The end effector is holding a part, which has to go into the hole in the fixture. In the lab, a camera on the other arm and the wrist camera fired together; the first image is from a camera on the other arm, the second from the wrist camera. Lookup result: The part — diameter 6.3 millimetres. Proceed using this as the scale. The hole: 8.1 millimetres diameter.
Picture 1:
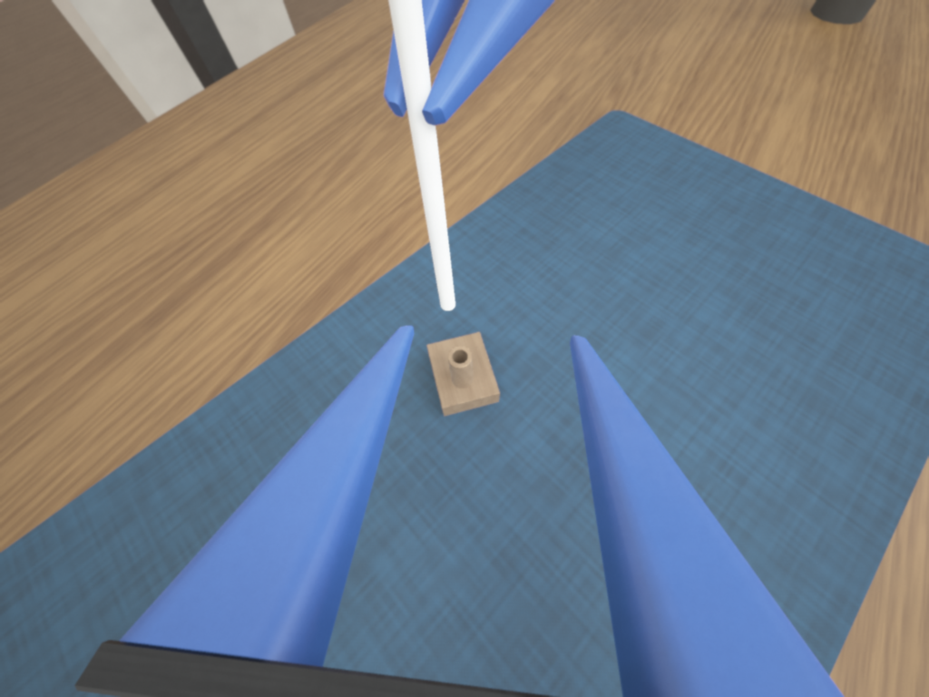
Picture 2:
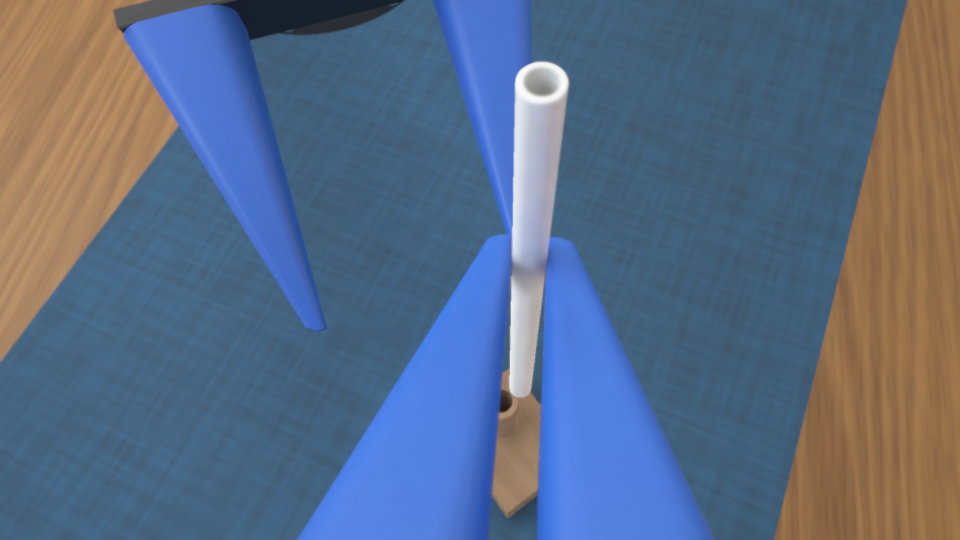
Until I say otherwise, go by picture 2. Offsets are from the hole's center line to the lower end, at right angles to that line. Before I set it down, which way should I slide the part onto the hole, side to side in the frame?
Left
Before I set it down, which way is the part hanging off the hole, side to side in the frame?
Right
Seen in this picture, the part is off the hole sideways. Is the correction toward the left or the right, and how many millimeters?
Toward the left, 6 mm
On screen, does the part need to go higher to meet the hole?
Yes
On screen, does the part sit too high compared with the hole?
No
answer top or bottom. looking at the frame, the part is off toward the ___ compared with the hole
bottom
